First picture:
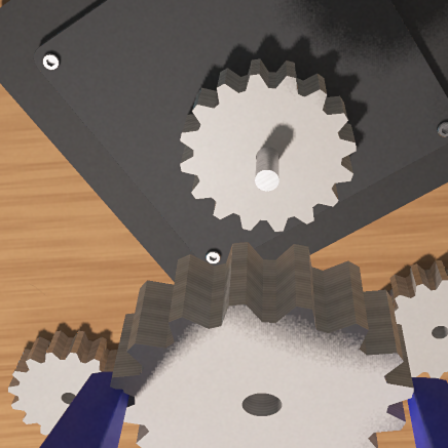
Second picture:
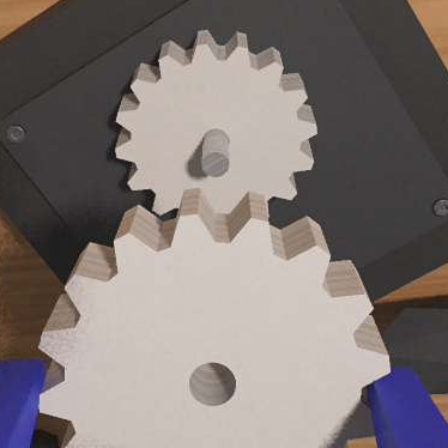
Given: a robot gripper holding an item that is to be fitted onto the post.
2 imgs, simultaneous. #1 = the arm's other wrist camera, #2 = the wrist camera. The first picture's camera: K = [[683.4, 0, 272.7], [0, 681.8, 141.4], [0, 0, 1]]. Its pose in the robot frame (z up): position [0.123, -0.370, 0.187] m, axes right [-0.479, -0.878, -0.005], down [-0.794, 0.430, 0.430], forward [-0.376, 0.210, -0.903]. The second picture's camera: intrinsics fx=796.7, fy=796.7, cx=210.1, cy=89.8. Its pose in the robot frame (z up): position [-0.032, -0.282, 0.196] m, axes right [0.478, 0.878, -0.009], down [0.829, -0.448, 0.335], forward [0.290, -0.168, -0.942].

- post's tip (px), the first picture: [267, 180]
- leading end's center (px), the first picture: [262, 341]
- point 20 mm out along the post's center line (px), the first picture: [266, 217]
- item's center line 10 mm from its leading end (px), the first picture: [262, 386]
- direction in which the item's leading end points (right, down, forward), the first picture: [0.00, -0.59, 0.81]
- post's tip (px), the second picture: [215, 164]
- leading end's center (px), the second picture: [213, 341]
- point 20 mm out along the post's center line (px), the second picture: [215, 202]
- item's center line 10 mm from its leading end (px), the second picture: [212, 371]
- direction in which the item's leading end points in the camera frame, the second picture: [0.02, -0.16, 0.99]
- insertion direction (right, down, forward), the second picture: [0.01, -0.33, 0.94]
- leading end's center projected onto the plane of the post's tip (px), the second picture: [215, 169]
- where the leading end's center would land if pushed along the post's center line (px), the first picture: [267, 176]

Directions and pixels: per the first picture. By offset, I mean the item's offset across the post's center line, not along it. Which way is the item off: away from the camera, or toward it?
toward

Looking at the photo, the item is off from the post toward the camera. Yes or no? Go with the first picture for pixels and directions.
Yes

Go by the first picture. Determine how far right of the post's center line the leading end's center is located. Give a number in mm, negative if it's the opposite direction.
0

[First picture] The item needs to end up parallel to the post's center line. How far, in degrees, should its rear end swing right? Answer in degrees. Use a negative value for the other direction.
-1

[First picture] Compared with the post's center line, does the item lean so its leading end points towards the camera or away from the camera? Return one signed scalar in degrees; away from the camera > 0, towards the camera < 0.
-10

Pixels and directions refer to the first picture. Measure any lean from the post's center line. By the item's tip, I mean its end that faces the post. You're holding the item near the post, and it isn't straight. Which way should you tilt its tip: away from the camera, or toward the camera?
away
